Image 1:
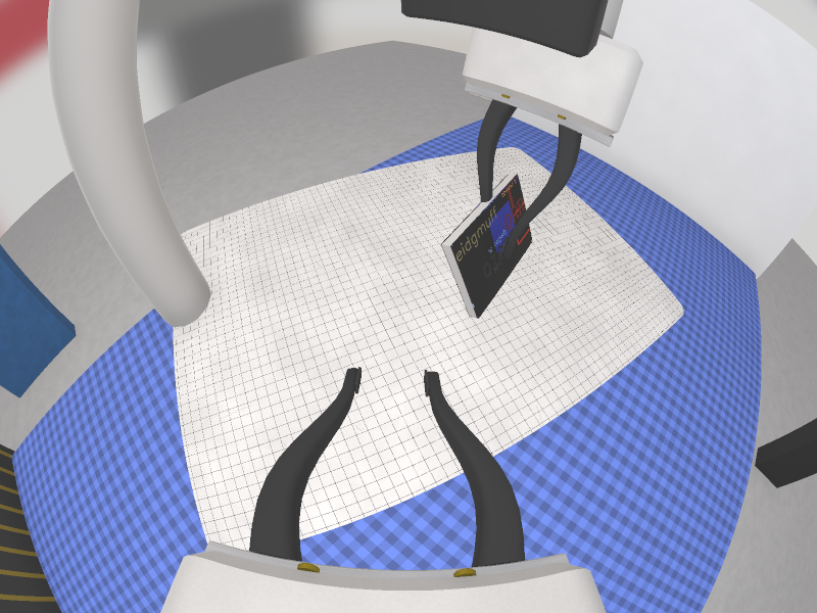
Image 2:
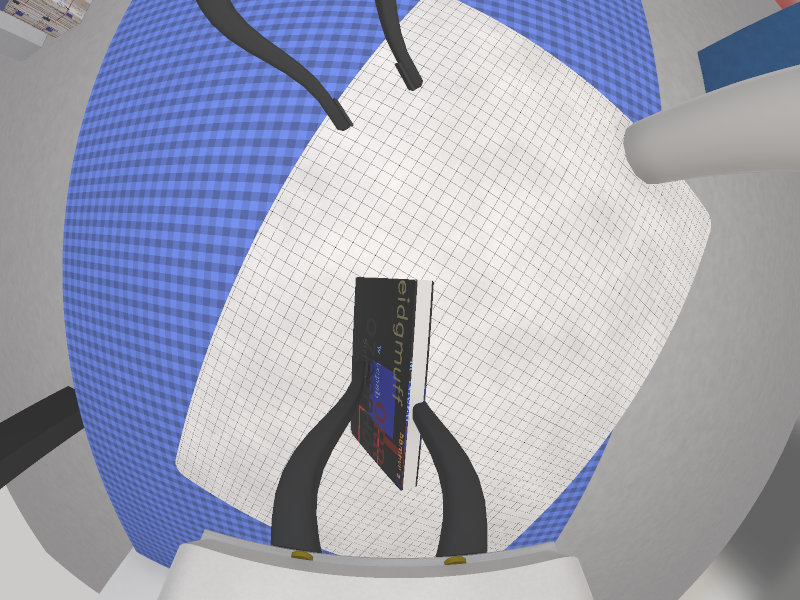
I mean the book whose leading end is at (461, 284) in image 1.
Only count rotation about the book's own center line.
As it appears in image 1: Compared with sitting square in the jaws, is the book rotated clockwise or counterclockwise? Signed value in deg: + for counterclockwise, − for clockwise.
26
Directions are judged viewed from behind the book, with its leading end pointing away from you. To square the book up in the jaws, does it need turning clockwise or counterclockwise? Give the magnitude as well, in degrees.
counterclockwise, 26 degrees
